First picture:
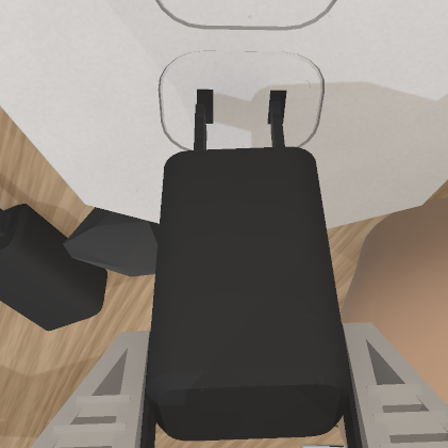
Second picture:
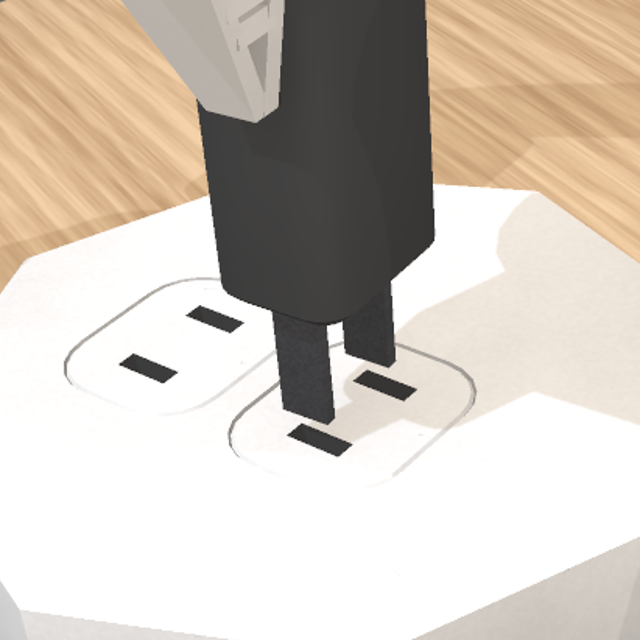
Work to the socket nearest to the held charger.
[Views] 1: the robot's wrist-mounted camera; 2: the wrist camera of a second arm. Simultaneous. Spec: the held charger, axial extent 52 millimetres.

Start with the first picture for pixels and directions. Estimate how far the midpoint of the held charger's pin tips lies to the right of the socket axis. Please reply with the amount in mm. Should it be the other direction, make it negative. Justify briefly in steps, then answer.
Tip at [238, 115], socket at [241, 107]
Gap along the axis ≈ 3.5 mm
Pushed straight in, it lands at [237, 102]
Its miss has a component of 3.3 px to the left
Scale that way ≈ 5.67 px/mm
Offset = 3.3 / 5.67 = 0.6 mm
=> -0.6
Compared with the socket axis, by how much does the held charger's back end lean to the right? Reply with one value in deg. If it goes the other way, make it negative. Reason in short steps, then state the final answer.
Tip at [238, 115]
50 mm back along its center line: [248, 394]
If it were straight, that would be at [248, 394]
The difference has a component of 0.0 px to the right
At about 8.61 px/mm, that's 0.0 / 8.61 = 0.0 mm
Its back end leans asin(0.0 / 50) = 0° that way
=> 0
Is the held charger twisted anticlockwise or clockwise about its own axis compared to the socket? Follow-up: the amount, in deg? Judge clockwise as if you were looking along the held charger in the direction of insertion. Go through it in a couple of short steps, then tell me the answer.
Across its tip, its midline runs from [196, 117] to [279, 113]
Matched to the socket, that would run from [196, 115] to [279, 115]
So it's rolled about 3° anticlockwise
=> anticlockwise, 3 degrees
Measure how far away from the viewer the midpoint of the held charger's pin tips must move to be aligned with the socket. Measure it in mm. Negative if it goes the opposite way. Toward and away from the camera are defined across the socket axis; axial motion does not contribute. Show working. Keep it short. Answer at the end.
The first picture: tip at [238, 115], socket at [241, 107]
The second picture: tip at [340, 387], socket at [352, 412]
Let g be the gap along the axis, d the offset away from the first picture's camera, and s the offset to the right in the first picture
s ≈ -0.6 mm
In the first picture it looks 1.4 mm out along the axis: 0.63 g + 0.78 d = 1.4
In the second picture it looks 2.9 mm out along the axis: 0.81 g - 0.35 d + 0.48 s = 2.9
Solving: g = 3.5 mm, d = -1.0 mm
=> 1.0
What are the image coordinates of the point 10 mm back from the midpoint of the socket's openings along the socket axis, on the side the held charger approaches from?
[242, 145]
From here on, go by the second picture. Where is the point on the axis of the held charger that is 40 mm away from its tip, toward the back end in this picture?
[312, 67]
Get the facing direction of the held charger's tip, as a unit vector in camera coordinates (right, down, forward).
[0.08, 0.74, 0.67]
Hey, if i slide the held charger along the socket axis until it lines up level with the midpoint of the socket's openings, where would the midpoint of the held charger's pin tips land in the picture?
[342, 412]
